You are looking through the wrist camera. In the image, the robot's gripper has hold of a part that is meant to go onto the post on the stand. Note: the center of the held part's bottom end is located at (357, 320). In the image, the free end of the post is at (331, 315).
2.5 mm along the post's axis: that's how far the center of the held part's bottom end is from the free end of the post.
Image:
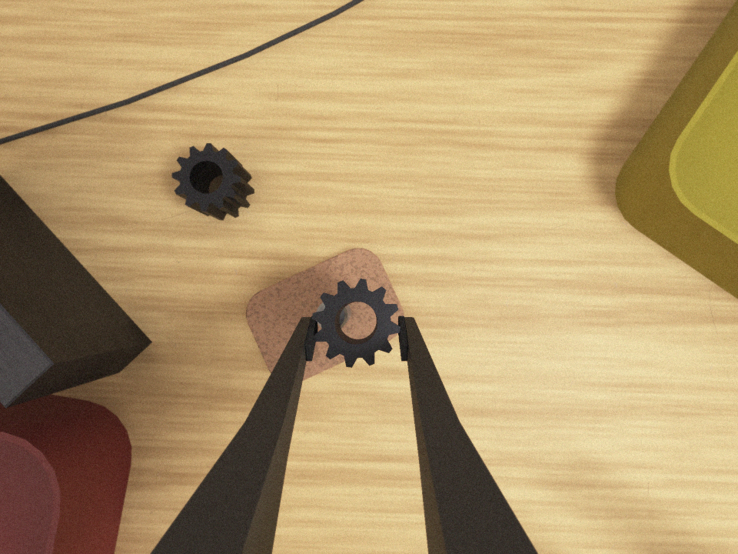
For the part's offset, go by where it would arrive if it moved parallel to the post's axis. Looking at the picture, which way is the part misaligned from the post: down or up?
Down

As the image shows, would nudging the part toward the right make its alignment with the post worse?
Yes

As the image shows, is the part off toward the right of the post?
Yes

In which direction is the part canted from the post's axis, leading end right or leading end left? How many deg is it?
0°
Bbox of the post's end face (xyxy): [317, 302, 344, 329]
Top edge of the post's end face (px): (331, 302)
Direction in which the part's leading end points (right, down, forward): [0.00, 0.07, 1.00]
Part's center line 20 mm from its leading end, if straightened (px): (356, 324)
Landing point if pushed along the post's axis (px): (358, 320)
